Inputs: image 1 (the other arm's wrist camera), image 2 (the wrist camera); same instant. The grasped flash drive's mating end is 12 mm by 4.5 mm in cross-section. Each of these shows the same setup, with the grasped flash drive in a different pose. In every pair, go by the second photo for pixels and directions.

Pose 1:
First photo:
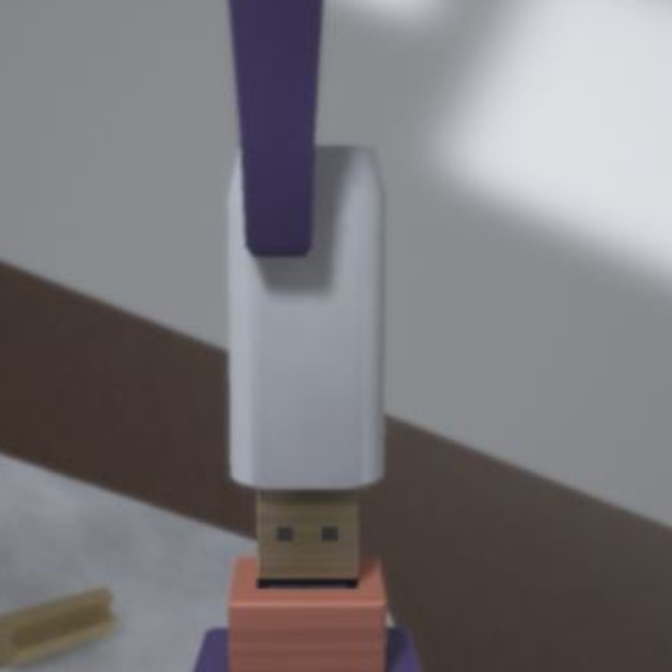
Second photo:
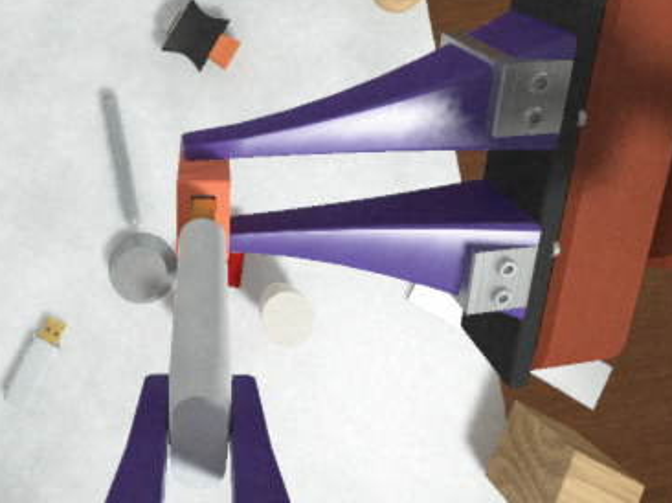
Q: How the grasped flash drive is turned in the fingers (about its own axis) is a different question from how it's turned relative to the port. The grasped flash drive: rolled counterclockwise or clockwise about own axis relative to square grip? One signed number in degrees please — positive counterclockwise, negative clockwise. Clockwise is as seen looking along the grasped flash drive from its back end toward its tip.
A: 0.0
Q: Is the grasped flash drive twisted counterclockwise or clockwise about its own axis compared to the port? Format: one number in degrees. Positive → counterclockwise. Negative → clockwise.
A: 0.0
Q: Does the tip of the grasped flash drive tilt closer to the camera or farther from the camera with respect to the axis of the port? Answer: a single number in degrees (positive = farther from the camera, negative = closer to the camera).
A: 0.0
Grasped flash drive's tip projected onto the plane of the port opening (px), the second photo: (203, 222)
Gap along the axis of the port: 1.0 mm

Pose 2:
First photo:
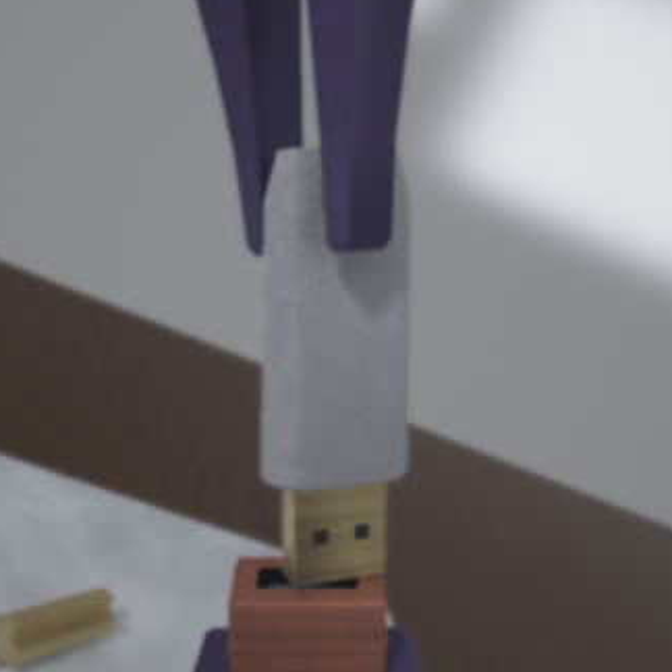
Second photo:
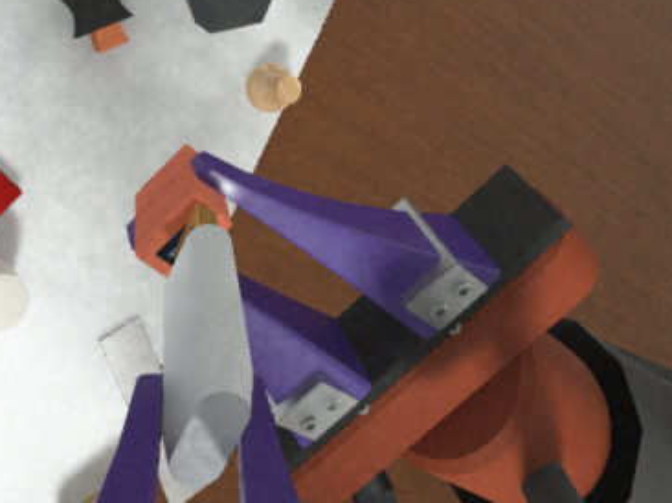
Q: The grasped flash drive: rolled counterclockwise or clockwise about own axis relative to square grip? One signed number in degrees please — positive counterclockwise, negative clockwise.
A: -22.4
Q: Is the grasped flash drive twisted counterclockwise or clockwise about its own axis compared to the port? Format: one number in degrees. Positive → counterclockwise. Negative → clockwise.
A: 19.5
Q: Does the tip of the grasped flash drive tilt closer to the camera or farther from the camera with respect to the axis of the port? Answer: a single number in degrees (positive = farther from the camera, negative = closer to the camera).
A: 4.4
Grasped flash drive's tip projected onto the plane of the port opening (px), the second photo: (194, 230)
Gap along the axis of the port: 0.5 mm

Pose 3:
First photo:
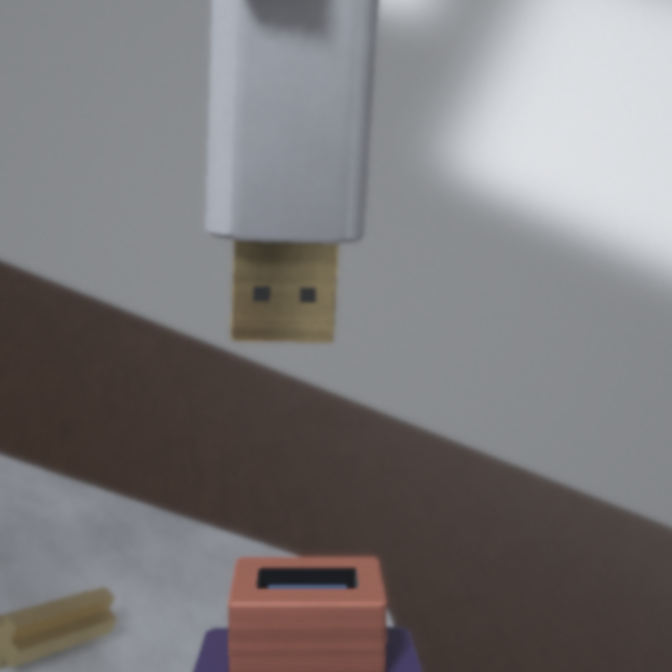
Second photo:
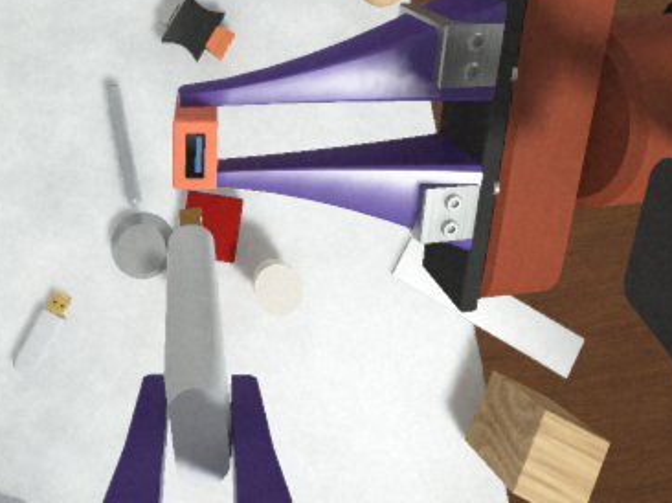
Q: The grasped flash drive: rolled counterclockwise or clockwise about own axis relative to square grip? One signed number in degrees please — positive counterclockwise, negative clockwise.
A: 6.3
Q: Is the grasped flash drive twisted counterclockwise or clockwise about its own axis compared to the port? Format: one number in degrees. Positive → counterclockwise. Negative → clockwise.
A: 6.2
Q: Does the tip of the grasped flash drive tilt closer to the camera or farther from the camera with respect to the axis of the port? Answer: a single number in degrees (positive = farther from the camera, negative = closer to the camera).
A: 2.9
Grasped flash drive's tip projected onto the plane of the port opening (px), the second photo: (195, 167)
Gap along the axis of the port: 30.1 mm

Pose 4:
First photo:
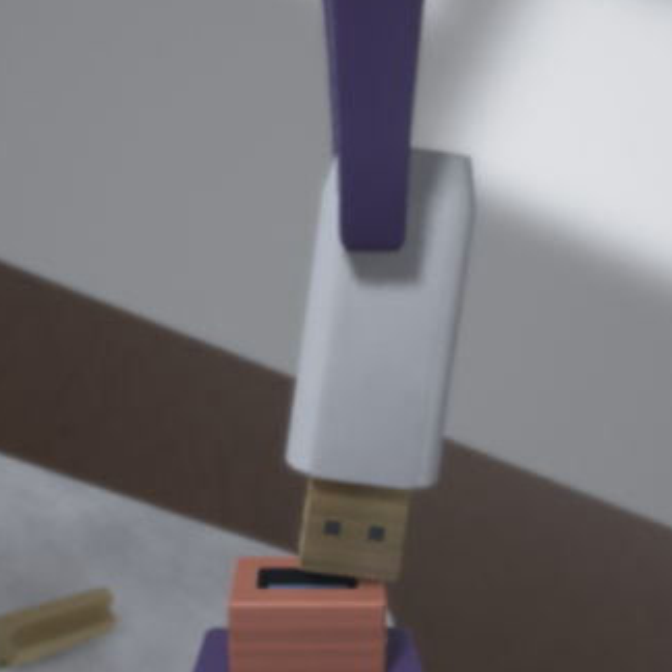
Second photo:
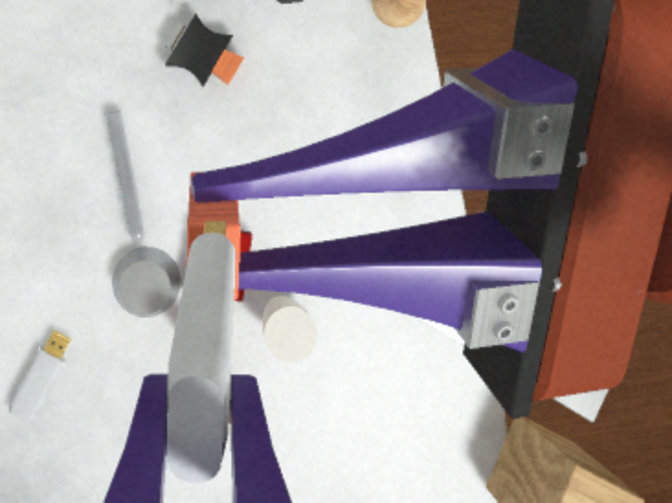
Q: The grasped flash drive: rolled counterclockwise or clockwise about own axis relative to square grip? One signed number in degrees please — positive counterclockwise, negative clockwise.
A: -0.2
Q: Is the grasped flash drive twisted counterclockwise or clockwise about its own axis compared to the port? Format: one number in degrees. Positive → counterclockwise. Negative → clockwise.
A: 0.0
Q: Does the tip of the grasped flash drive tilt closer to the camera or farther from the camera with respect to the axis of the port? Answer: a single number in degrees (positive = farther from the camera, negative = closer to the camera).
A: 8.0
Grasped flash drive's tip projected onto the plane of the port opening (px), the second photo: (215, 244)
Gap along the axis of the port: 1.4 mm

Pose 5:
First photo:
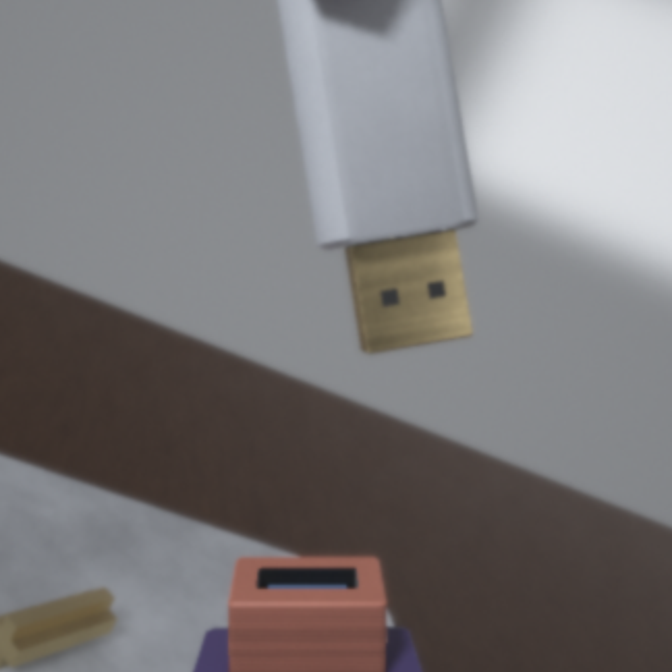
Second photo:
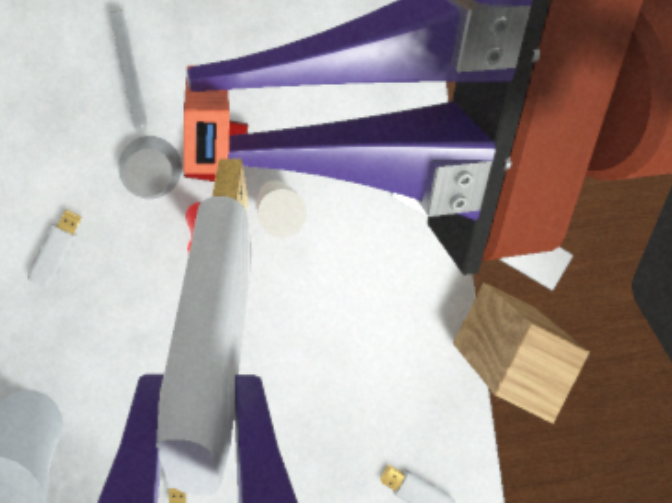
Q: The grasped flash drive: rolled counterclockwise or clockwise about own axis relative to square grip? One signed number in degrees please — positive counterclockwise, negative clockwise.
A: 8.5
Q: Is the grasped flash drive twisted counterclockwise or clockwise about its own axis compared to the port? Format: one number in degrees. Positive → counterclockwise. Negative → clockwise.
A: 7.9
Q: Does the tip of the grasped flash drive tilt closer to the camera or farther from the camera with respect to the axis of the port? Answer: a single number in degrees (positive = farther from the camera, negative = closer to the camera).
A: -9.0
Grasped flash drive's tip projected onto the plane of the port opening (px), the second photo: (230, 100)
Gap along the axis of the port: 30.5 mm
